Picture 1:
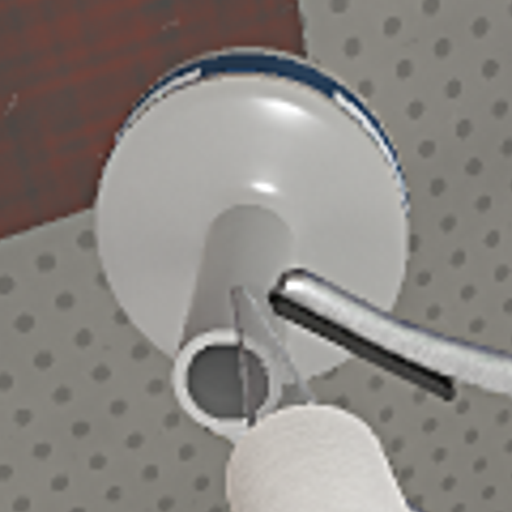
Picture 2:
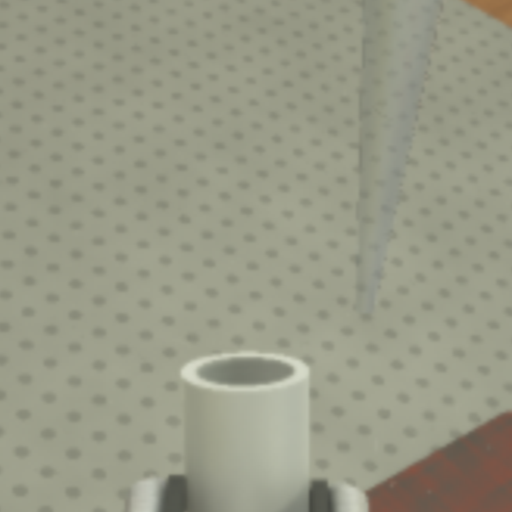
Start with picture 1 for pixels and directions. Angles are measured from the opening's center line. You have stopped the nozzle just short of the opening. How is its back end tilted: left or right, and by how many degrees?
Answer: Right, 12°
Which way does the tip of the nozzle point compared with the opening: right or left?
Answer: Left
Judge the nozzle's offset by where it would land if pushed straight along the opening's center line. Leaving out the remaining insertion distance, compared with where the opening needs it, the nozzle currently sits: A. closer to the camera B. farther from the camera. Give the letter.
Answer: A
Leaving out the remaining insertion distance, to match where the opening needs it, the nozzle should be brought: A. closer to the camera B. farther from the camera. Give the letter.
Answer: B
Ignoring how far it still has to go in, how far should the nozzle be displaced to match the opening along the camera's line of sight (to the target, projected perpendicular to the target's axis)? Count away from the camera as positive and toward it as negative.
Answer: +15.4 mm
